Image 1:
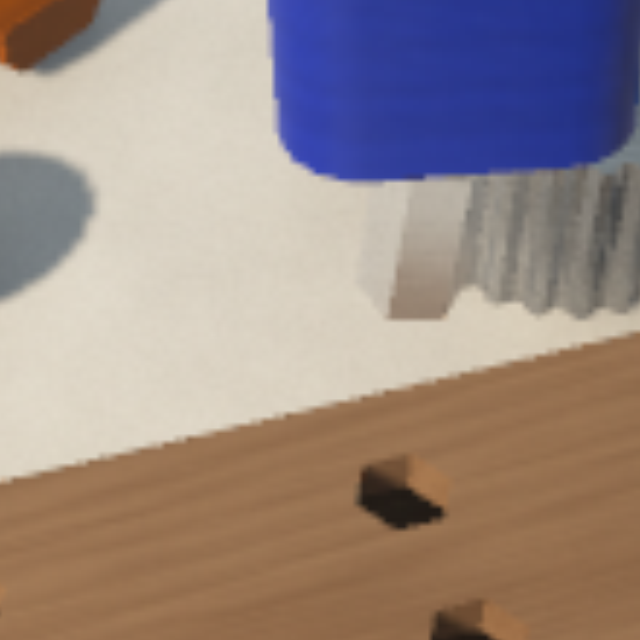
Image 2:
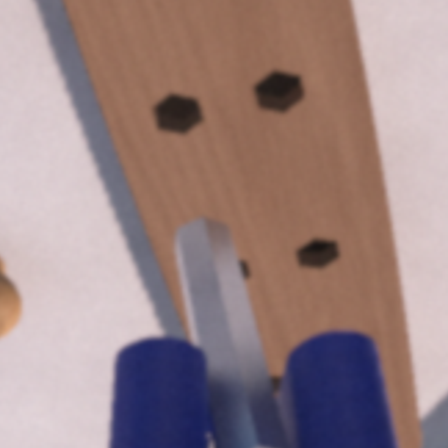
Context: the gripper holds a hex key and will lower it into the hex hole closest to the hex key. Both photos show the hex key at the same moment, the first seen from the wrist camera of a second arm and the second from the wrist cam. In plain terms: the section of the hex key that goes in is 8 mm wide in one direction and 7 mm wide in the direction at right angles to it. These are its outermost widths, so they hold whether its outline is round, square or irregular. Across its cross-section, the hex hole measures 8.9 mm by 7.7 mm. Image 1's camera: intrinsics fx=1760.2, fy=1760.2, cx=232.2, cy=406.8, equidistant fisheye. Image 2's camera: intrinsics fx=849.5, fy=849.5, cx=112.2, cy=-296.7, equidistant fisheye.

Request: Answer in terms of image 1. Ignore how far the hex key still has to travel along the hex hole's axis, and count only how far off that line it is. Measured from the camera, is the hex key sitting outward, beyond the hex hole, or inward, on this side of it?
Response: Inward
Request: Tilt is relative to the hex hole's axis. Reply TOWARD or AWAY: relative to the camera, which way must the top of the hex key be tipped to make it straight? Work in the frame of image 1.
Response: AWAY
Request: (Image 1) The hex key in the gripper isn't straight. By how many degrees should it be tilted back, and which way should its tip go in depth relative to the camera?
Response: 7°, tip toward the camera
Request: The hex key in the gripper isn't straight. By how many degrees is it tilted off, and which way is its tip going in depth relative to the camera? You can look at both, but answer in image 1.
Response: 7°, tip away from the camera
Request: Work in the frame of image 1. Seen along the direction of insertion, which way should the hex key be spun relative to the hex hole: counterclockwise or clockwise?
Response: It should be spun counterclockwise.
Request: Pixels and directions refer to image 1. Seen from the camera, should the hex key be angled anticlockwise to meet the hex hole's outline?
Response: Yes
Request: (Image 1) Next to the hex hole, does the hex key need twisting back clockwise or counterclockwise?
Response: counterclockwise
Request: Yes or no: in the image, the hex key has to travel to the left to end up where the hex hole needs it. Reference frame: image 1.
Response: No
